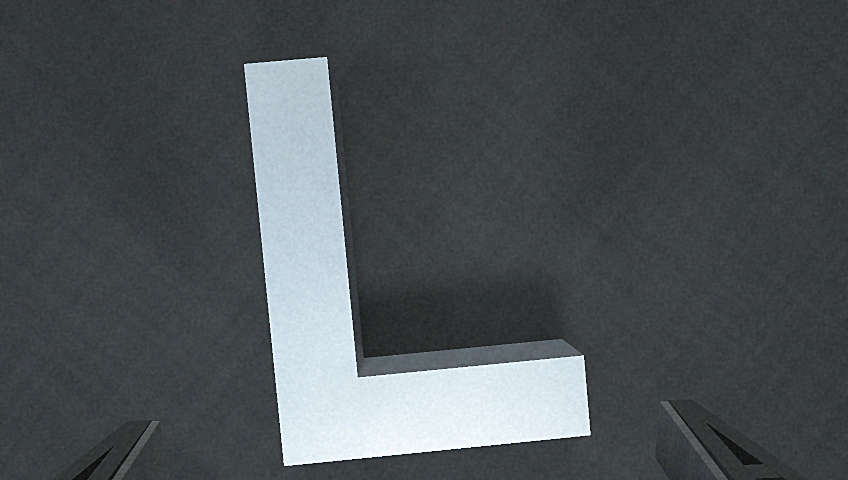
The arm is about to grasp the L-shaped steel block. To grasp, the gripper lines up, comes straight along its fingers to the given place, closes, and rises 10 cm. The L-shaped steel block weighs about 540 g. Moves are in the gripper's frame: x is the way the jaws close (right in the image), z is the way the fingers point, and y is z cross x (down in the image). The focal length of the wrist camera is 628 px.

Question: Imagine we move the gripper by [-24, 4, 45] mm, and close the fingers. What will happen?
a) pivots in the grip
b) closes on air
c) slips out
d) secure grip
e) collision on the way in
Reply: e

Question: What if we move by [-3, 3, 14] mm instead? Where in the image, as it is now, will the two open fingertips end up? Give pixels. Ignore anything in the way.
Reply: [175, 421] and [615, 404]

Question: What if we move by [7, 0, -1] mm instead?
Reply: [201, 450] and [695, 430]
